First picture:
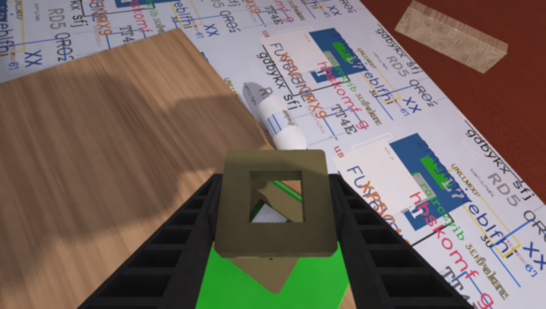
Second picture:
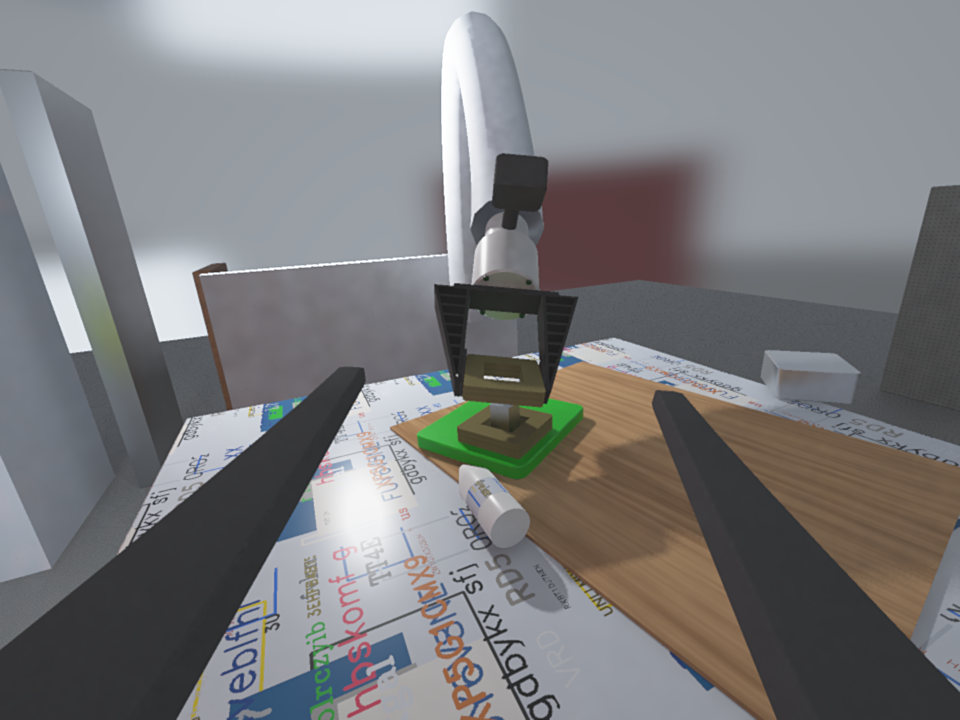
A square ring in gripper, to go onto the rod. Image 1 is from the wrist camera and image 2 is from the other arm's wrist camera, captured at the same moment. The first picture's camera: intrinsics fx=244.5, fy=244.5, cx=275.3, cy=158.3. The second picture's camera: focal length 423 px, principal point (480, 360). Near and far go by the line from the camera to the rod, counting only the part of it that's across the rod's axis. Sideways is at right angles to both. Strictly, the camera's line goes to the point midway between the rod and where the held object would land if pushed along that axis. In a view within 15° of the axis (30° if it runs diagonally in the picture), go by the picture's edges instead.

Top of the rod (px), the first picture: (268, 222)
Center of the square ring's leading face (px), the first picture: (275, 203)
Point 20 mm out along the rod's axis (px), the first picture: (272, 213)
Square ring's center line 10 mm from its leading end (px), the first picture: (275, 195)
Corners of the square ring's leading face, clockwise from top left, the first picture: (229, 161), (321, 160), (333, 257), (218, 258)
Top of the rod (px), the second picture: (504, 402)
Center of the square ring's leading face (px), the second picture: (501, 385)
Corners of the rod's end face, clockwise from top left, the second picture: (489, 404), (501, 396), (519, 400), (508, 408)
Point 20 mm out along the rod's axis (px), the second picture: (503, 376)
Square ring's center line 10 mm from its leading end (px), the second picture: (503, 373)
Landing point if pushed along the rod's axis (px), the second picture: (502, 405)
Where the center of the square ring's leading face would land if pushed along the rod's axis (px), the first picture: (272, 211)

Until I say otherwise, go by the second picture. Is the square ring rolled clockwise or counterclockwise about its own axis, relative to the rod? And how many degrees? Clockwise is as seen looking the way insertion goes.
Counterclockwise, 34°

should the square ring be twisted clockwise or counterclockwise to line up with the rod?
clockwise

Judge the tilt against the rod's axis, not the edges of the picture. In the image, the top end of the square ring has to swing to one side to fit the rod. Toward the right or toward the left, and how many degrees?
Toward the left, 8°

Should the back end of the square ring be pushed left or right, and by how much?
Left, 8°

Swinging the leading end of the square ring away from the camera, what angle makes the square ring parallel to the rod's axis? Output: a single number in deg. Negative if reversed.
-5

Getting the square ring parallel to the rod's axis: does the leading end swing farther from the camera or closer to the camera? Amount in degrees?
Closer, 5°

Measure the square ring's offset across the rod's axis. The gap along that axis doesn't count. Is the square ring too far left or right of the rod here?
left

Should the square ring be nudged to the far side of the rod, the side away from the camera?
Yes
